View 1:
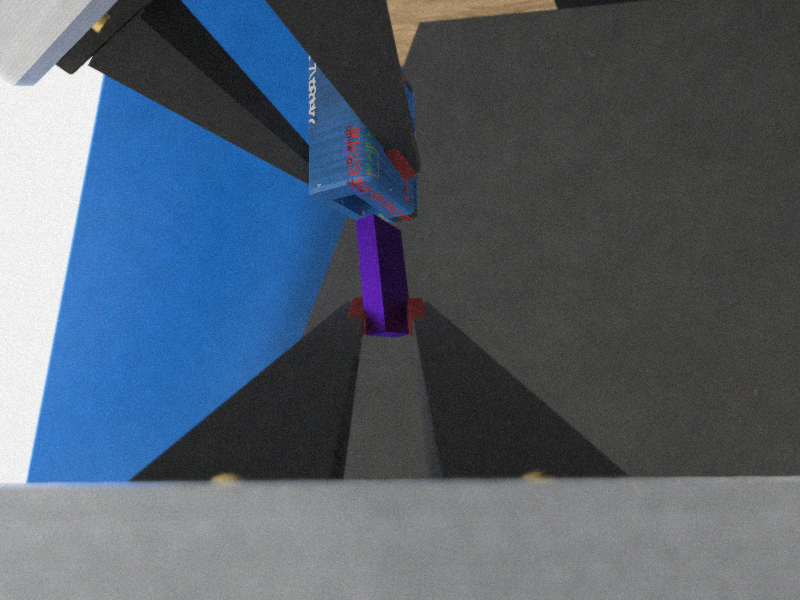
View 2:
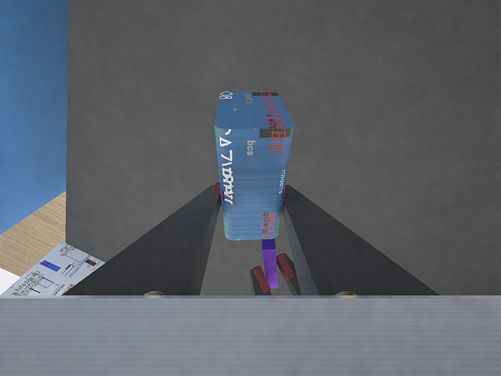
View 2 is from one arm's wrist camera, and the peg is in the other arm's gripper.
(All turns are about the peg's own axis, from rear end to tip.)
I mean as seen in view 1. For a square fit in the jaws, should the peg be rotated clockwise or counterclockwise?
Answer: Clockwise

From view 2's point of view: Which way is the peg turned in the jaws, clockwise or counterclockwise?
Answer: Clockwise

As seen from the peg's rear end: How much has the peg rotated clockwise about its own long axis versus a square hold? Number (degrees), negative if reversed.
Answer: -32
